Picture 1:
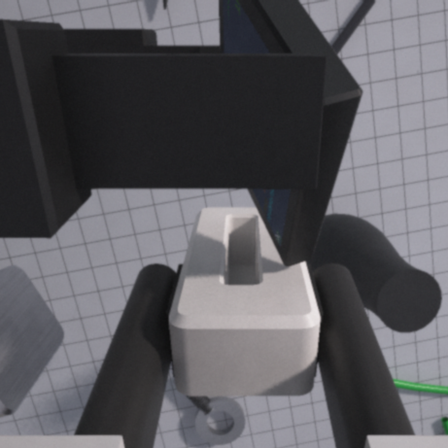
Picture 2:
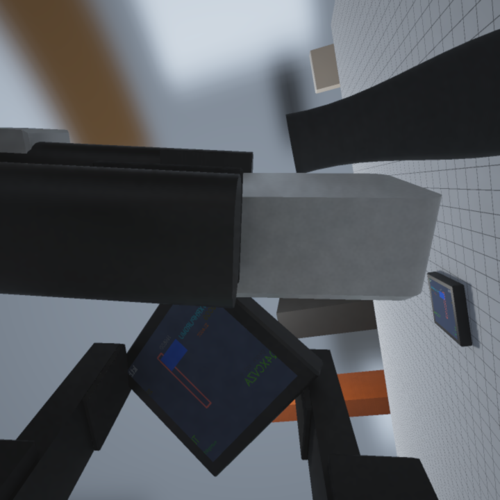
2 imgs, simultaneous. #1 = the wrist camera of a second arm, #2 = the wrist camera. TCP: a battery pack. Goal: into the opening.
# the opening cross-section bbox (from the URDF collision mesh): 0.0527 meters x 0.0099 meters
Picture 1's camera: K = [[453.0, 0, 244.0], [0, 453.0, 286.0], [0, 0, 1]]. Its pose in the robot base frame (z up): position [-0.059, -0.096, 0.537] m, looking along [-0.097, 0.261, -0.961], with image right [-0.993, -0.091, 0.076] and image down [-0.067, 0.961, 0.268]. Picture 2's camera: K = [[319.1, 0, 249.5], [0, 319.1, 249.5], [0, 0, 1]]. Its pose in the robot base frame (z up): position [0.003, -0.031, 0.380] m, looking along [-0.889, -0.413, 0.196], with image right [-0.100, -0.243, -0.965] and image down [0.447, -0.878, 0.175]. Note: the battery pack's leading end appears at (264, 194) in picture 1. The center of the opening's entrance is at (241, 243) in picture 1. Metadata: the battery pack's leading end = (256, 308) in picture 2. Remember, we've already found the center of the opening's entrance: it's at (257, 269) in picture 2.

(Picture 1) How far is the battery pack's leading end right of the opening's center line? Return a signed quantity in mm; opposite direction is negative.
6.8
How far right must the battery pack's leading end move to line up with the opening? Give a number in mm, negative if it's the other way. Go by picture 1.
-6.8
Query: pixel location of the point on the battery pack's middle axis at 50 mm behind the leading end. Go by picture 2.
(177, 405)
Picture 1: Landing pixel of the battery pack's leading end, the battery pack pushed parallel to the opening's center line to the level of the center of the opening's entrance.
(263, 244)
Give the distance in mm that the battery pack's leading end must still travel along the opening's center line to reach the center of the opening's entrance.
16.2 mm
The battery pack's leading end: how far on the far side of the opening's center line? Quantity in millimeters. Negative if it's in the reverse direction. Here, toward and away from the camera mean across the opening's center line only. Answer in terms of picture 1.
-0.2
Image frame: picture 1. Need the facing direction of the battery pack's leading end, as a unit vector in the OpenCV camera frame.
[-0.02, 0.45, 0.89]
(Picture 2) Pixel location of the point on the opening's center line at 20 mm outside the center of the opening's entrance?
(256, 332)
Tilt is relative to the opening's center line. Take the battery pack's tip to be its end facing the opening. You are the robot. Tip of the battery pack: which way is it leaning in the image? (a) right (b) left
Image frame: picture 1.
b
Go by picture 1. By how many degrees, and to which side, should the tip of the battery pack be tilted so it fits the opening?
2° to the right
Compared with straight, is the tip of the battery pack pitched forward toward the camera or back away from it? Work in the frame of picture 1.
The tip is pitched back away from the camera.
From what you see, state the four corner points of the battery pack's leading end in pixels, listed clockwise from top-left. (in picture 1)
(224, 138), (245, 133), (309, 258), (286, 266)
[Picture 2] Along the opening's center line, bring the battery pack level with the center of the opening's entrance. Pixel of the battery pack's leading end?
(256, 259)
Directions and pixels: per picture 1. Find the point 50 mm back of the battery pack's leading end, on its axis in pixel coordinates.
(279, 37)
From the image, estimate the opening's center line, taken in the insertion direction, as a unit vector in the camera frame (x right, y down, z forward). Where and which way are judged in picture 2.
[0.00, -0.94, -0.35]
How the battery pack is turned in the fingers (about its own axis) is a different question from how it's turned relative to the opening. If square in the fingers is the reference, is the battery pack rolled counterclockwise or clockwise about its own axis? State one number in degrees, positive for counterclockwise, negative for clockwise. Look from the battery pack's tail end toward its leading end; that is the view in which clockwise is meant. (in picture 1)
22
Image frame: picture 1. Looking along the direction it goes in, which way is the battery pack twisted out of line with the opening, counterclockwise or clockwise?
It's twisted 21° counterclockwise out of line.
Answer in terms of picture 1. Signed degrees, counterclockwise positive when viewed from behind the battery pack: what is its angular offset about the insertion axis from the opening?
+21
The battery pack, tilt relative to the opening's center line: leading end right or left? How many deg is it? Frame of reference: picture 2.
right, 34°
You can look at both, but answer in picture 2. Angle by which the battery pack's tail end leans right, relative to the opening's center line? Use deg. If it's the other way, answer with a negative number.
-34
